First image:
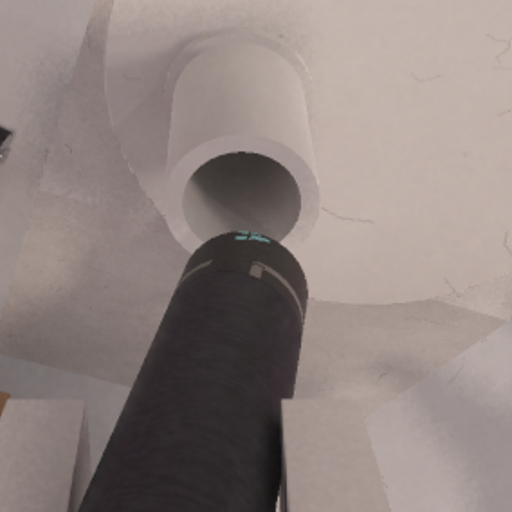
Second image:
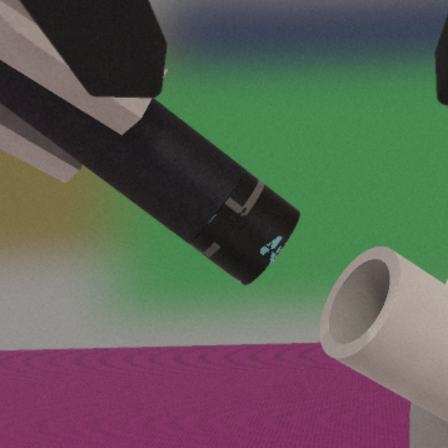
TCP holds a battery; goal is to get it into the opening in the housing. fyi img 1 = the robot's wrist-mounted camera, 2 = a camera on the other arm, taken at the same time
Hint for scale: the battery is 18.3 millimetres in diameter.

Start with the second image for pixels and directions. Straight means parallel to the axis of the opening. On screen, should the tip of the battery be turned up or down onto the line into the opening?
up
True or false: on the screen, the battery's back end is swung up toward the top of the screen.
True
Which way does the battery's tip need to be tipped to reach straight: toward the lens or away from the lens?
Away from the lens, by 13°.
